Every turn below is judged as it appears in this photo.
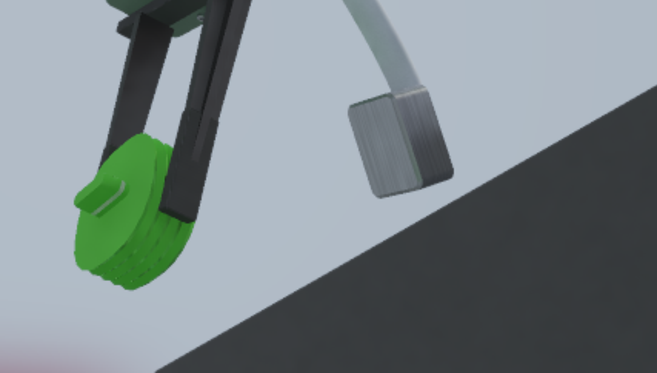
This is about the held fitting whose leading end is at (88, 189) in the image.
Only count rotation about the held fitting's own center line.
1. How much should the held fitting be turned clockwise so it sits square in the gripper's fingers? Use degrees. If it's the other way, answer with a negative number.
+17
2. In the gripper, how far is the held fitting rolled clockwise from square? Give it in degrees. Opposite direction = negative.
-17
